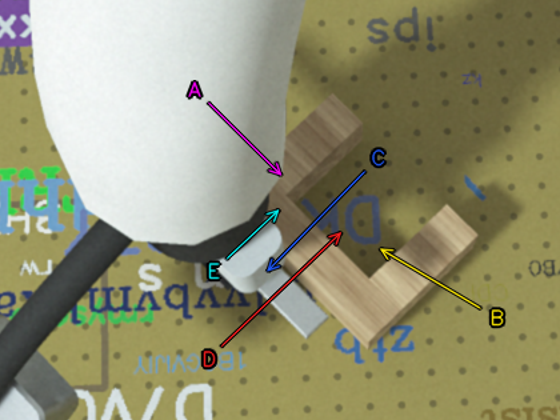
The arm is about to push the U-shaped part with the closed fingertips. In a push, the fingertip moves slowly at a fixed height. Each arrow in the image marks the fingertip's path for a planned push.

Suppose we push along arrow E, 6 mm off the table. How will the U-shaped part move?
It slides, and turns clockwise by about 15° (seen from above).
